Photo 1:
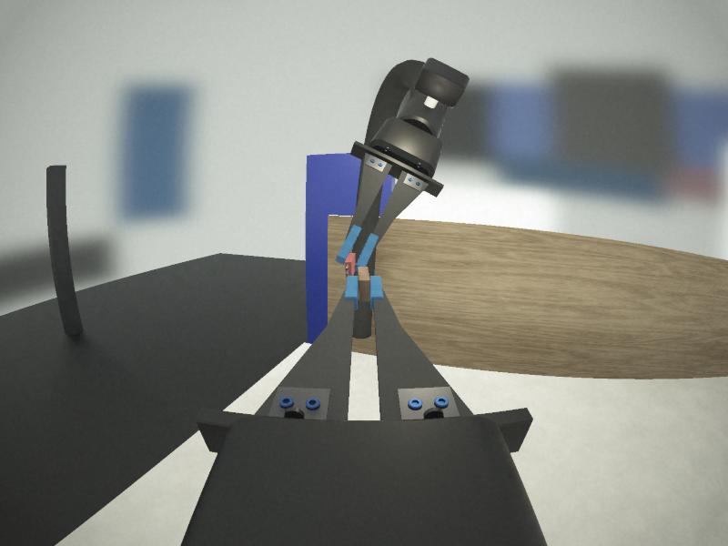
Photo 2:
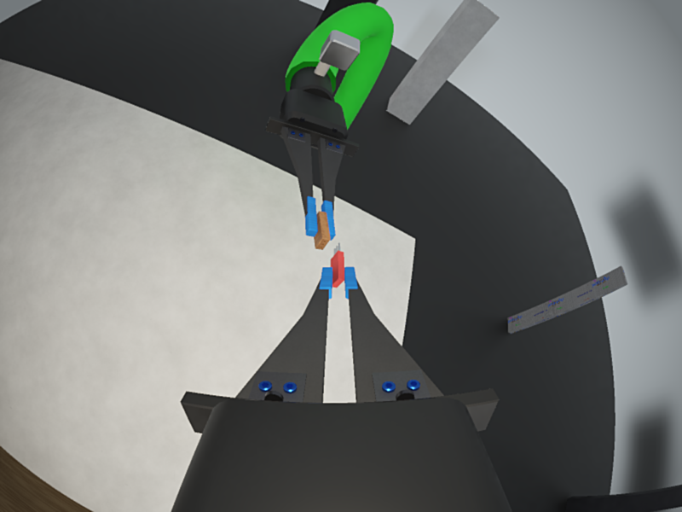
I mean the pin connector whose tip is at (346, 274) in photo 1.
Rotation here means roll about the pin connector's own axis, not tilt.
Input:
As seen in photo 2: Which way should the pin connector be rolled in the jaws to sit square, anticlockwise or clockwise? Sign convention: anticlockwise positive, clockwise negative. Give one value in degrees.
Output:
27

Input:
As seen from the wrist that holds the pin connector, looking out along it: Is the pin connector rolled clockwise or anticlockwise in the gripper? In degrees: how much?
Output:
Clockwise, 27°

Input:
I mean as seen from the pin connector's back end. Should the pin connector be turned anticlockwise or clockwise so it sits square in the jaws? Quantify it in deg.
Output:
Anticlockwise, 27°

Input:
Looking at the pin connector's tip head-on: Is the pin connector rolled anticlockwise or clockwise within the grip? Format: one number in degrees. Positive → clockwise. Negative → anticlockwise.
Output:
-27
